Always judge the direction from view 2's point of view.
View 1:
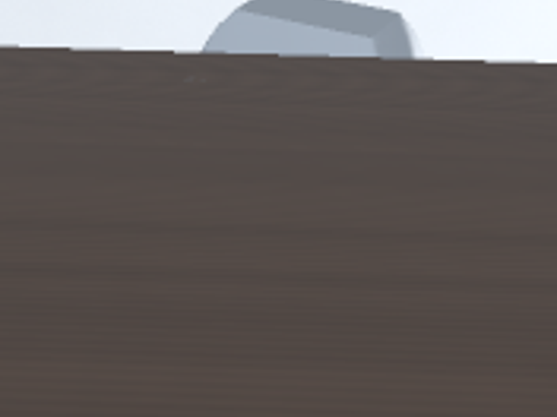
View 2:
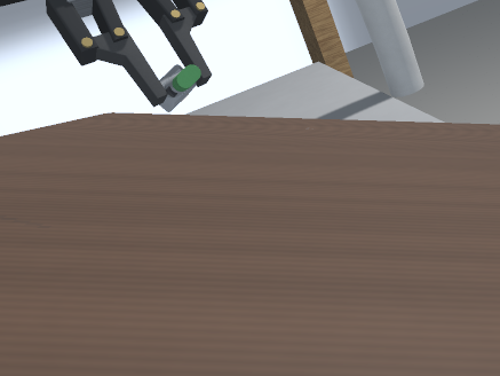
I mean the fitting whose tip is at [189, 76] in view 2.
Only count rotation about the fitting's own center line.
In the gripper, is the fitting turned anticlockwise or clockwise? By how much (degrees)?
Anticlockwise, 20°
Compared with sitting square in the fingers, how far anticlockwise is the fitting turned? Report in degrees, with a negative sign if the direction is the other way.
20
